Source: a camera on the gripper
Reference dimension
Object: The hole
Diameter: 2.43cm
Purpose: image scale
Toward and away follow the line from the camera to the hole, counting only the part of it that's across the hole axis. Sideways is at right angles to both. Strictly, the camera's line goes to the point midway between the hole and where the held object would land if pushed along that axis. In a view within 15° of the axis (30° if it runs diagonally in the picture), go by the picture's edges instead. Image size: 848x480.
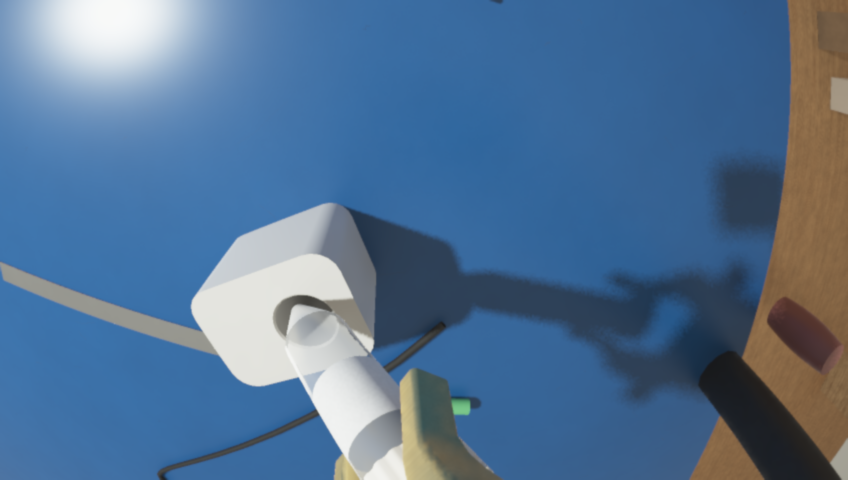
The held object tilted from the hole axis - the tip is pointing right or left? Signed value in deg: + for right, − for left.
-26.3
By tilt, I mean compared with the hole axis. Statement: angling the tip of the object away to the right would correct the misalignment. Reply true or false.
true
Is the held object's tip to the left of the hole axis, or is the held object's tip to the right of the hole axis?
Left
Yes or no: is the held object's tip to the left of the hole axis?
Yes
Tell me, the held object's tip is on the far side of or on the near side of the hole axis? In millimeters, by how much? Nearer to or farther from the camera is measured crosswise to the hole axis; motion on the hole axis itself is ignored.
9.0 mm to the near side
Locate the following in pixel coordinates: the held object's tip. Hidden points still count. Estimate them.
(298, 310)
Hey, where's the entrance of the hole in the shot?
(305, 323)
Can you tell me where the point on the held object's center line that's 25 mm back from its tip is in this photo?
(323, 349)
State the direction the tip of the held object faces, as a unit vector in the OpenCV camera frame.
[-0.54, -0.35, 0.76]
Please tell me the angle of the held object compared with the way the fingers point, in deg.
28.4
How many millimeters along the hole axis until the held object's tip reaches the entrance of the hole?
6.2 mm
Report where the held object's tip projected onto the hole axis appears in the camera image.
(302, 332)
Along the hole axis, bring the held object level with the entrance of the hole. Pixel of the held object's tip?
(301, 301)
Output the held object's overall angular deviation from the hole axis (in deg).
28.4
